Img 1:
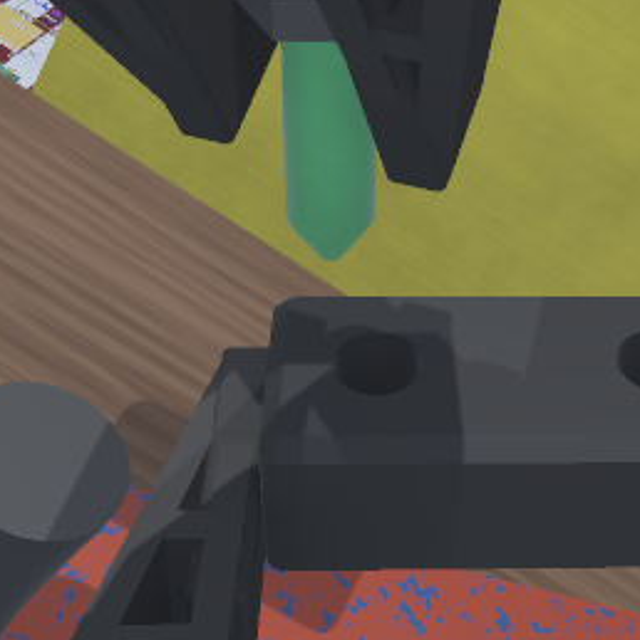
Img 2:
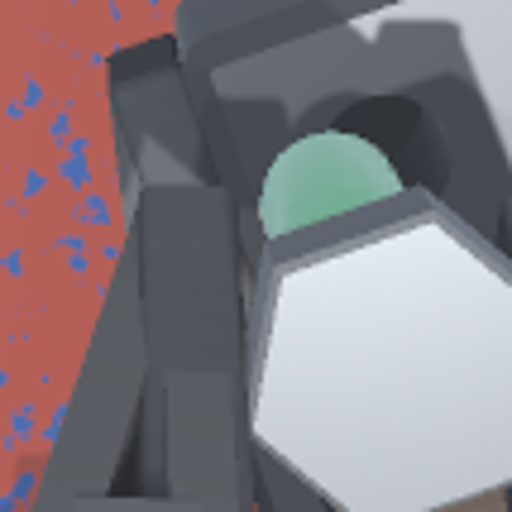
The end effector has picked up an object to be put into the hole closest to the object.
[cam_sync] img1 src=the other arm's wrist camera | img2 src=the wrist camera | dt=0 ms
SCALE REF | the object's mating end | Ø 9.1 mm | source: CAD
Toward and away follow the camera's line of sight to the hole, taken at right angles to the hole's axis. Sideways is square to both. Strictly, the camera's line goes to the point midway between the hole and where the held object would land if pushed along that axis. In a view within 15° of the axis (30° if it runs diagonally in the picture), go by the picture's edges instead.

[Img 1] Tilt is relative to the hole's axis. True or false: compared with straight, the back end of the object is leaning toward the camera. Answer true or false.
true

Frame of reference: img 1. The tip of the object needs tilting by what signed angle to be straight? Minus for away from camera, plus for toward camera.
+2°

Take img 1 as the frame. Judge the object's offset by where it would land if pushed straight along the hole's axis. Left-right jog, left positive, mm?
-4.6 mm

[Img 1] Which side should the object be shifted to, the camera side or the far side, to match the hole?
The camera side, 4.1 mm.
